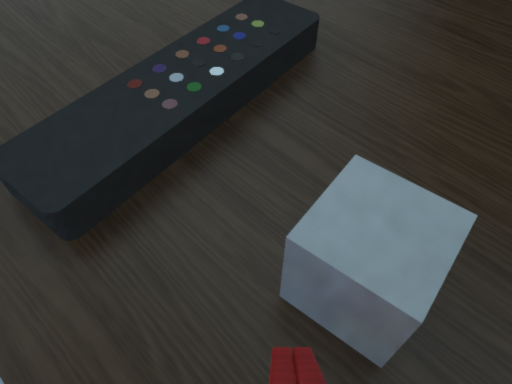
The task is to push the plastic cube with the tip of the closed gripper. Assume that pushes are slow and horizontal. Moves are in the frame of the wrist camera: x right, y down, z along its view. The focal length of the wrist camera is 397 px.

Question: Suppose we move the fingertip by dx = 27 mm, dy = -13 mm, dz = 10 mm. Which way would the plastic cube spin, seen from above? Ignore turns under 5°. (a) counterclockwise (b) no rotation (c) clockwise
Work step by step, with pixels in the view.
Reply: The push goes from (291, 375) to (374, 317).
In the view, it goes mostly right.
The center of mass is at (368, 259). Projected to the push's height, it's at (365, 267).
The push's line passes below the center of mass.
Pushing right, below the center of mass, turns it counterclockwise.
Answer: a
